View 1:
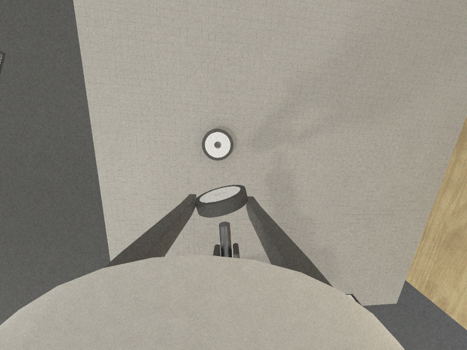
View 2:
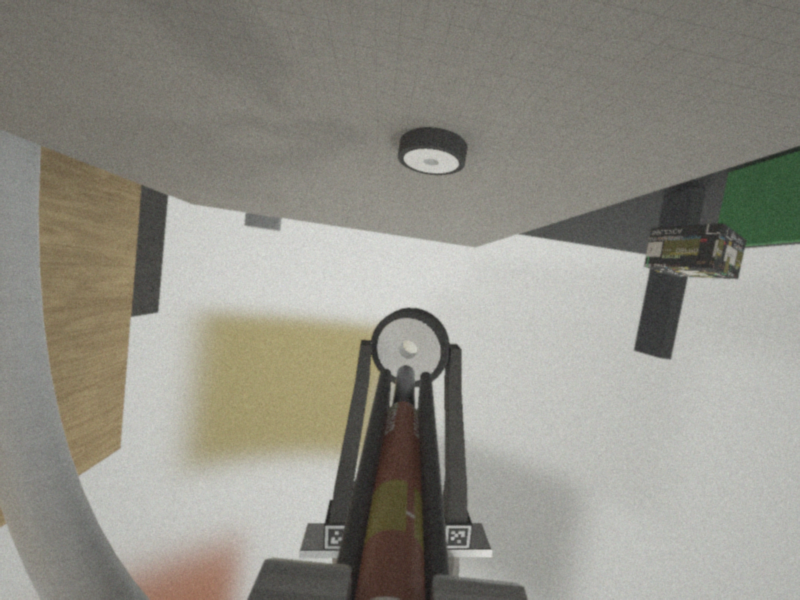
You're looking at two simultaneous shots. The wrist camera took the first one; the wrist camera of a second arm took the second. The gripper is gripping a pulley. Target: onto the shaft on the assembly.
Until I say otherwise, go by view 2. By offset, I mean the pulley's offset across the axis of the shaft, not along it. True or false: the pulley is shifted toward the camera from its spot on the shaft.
True

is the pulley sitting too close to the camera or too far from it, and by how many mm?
too close to the camera, 8 mm

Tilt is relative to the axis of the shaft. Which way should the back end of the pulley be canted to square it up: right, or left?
It should be canted left.

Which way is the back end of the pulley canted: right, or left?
It's canted right.
